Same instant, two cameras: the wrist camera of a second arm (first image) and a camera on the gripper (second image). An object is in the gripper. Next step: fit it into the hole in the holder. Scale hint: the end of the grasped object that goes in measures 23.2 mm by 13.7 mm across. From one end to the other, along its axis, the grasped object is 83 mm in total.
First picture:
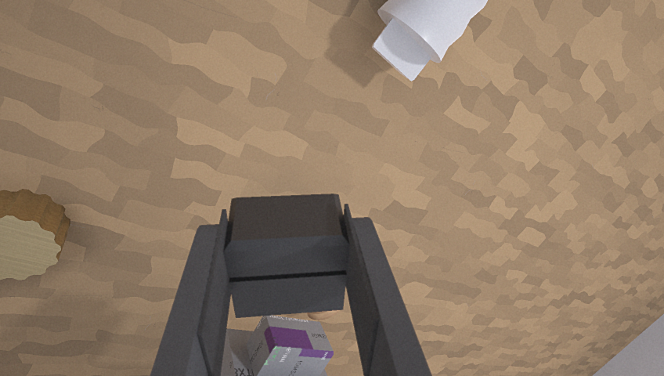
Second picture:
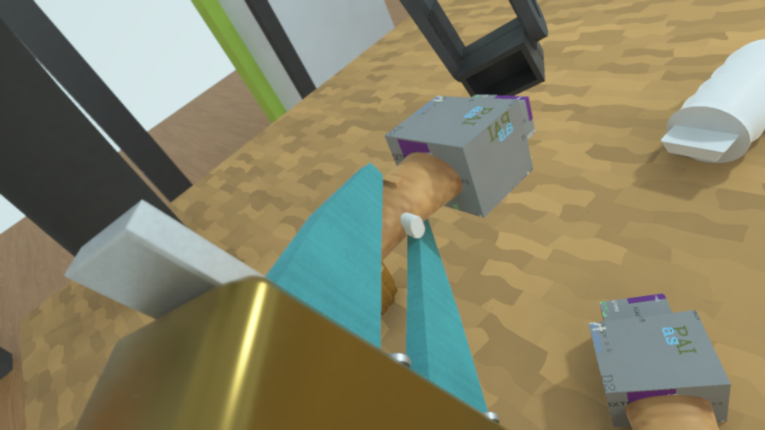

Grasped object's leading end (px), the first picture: (299, 332)
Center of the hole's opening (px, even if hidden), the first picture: (289, 285)
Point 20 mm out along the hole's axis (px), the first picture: (290, 324)
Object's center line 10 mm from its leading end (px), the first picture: (286, 355)
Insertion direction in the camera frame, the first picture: [0.04, -0.80, -0.60]
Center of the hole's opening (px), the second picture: (500, 79)
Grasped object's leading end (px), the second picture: (505, 111)
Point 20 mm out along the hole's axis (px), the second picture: (498, 107)
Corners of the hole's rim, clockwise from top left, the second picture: (465, 79), (520, 49), (537, 79), (482, 105)
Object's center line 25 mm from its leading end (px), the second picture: (462, 148)
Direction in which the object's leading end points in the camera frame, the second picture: [0.70, -0.60, 0.40]
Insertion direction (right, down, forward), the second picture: [0.21, -0.73, 0.65]
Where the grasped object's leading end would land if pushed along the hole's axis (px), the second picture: (507, 75)
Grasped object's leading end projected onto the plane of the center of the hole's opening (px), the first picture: (299, 284)
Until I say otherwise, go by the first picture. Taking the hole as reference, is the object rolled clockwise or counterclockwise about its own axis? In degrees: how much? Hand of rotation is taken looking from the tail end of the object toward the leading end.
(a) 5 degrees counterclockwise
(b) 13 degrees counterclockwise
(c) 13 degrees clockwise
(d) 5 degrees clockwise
c
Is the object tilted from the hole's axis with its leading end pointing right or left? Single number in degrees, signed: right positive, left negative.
+28
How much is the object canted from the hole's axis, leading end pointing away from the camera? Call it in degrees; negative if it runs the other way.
+18
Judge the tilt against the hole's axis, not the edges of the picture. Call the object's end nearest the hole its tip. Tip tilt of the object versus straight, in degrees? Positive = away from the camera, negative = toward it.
+18°
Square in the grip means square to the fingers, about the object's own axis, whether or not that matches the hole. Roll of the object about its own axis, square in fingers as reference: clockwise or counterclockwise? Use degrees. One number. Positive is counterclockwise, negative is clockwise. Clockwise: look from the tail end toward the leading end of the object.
-6
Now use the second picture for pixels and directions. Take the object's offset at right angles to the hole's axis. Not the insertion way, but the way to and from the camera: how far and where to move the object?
1.5 mm farther from the camera
